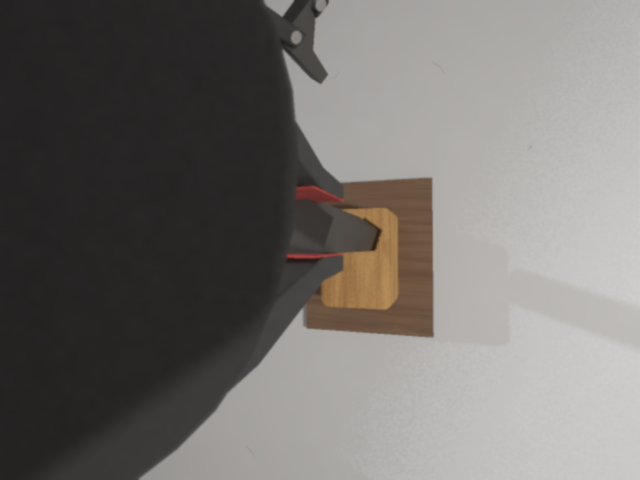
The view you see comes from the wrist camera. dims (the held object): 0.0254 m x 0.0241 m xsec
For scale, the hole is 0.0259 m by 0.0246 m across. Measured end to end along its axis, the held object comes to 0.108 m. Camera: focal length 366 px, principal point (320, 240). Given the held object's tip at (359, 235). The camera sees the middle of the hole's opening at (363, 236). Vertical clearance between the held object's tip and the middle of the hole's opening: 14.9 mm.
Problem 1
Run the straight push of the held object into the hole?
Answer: Yes. It's lined up and straight, so push it straight in.

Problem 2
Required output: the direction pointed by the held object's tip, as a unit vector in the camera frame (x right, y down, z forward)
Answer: [0.31, 0.02, 0.95]

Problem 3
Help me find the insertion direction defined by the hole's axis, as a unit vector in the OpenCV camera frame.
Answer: [0.31, 0.02, 0.95]

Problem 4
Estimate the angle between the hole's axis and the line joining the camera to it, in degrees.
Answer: 12

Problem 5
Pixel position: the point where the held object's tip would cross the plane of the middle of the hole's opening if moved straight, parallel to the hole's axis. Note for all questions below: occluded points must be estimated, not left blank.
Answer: (363, 236)
